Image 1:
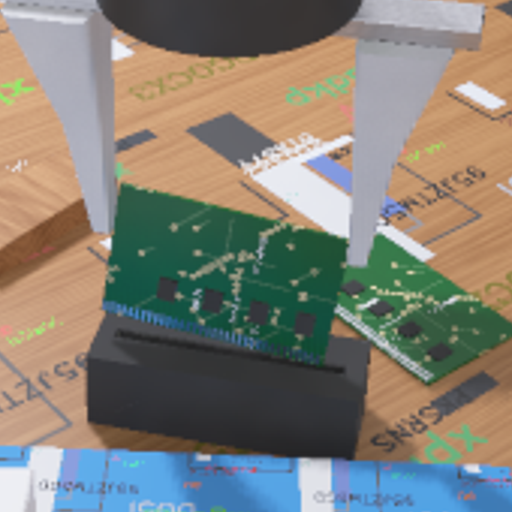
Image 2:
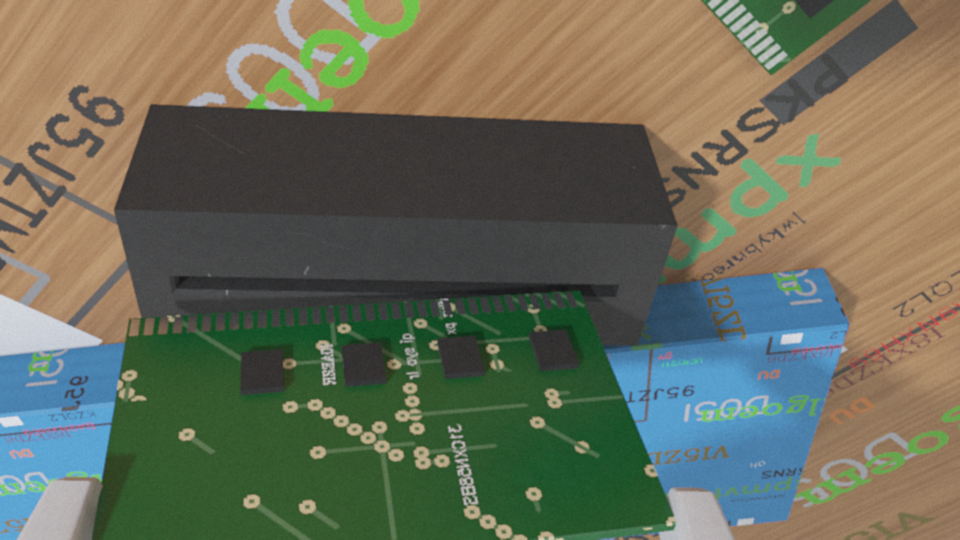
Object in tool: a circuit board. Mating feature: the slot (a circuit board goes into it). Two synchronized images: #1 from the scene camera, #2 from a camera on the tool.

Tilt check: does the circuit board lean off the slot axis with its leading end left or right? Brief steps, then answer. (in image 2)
Leading end at (365, 307)
30 mm back along its center line: (386, 460)
If it were straight, that would be at (359, 474)
The difference has a component of 26.5 px right
At about 7.75 px/mm, that's 26.5 / 7.75 = 3.4 mm
Its back end leans asin(3.4 / 30) = 7° that way, so its leading end points left
Final answer: Left
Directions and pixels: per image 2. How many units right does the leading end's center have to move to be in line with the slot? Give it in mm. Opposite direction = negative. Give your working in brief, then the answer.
Leading end at (365, 307), slot at (402, 289)
Gap along the axis ≈ 4.1 mm
Pushed straight in, it lands at (366, 288)
Its miss has a component of 36.5 px left
Scale that way ≈ 6.34 px/mm
Offset = 36.5 / 6.34 = 5.8 mm
Final answer: 5.8
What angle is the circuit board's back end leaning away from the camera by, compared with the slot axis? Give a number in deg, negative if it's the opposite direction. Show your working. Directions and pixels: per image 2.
If it were straight, the circuit board would be seen about 47° from end-on
It's seen about 42° from end-on
Its back end leans 47 - 42 = 5° closer to the camera, so its leading end points farther from the camera
Final answer: -5
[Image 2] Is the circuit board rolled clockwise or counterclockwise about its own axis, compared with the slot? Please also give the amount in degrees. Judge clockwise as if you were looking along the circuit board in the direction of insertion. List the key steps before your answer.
Across its leading end, its midline runs from (139, 321) to (570, 294)
Matched to the slot, that would run from (139, 321) to (570, 294)
So it's rolled about 0°
Final answer: 0°
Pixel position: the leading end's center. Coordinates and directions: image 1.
(211, 337)
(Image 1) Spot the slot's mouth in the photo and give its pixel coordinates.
(229, 351)
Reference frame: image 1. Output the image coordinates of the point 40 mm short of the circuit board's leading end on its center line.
(232, 225)
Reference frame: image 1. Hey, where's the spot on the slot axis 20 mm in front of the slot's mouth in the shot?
(231, 298)
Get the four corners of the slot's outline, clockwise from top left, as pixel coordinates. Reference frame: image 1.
(118, 329), (345, 366), (343, 372), (116, 335)
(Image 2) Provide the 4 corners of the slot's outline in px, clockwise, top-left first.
(173, 278), (619, 287), (615, 299), (176, 291)
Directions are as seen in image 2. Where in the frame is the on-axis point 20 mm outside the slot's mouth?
(403, 389)
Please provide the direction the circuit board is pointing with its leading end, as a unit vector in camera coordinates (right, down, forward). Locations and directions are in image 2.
[-0.19, -0.63, 0.76]
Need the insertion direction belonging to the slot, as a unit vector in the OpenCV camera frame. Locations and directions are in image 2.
[-0.07, -0.70, 0.71]
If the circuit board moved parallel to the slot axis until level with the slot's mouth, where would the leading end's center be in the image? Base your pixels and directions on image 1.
(211, 347)
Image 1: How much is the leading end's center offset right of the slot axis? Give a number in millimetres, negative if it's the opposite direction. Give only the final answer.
-5.6
